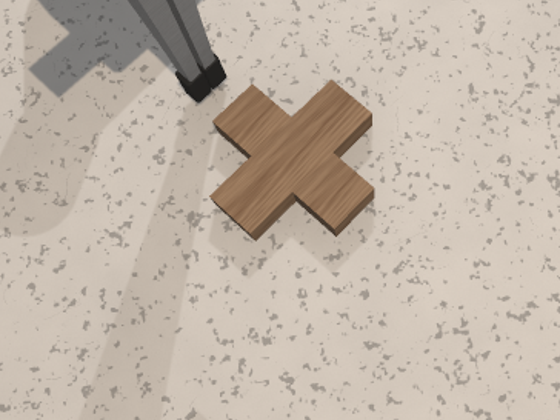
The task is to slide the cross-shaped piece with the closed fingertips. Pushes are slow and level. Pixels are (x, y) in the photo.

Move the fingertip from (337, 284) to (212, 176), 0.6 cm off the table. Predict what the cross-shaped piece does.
It slides, and turns clockwise by about 45° (seen from above).
